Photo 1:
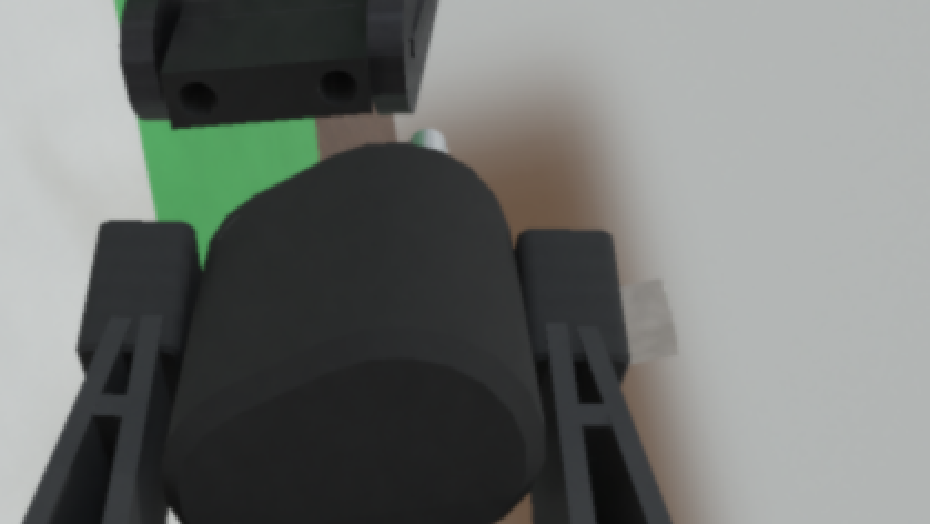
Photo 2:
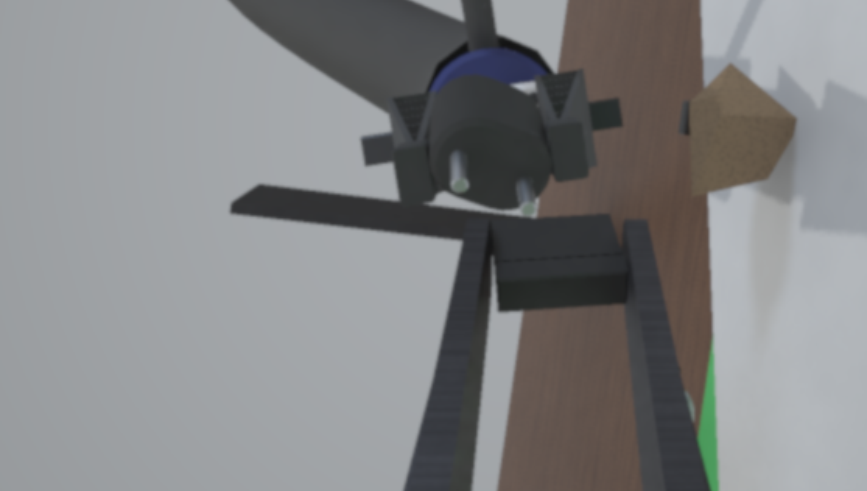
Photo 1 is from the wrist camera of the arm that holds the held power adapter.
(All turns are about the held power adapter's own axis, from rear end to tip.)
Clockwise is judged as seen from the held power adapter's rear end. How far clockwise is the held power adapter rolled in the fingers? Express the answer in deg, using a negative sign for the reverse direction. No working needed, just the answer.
-32
